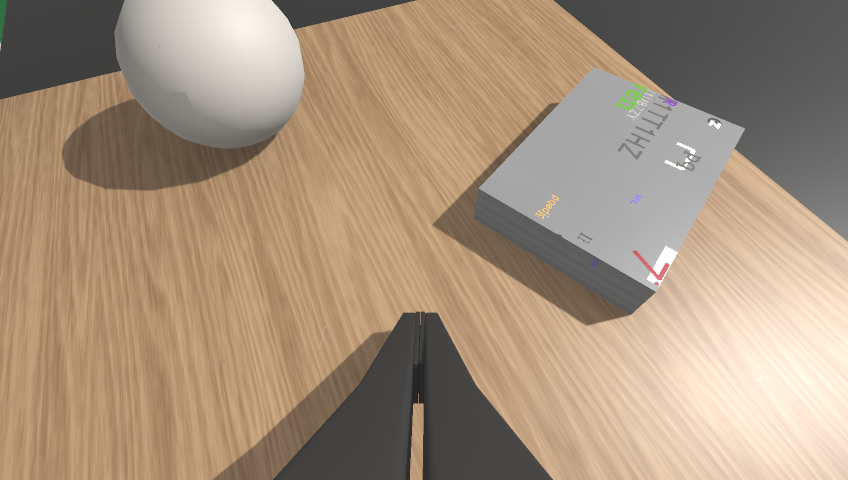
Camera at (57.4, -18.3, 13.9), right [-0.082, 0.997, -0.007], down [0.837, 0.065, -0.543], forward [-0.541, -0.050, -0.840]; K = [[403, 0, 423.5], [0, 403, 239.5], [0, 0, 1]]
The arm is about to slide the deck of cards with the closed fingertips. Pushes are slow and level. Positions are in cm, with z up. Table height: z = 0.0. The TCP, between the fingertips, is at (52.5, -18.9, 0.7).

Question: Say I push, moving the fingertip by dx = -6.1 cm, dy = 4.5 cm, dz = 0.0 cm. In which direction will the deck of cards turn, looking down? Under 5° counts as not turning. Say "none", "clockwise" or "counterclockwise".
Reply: clockwise

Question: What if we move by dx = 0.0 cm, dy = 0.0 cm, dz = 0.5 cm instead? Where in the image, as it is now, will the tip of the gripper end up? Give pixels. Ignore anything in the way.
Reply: (420, 322)

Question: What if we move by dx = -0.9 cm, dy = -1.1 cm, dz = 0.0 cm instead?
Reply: (392, 303)
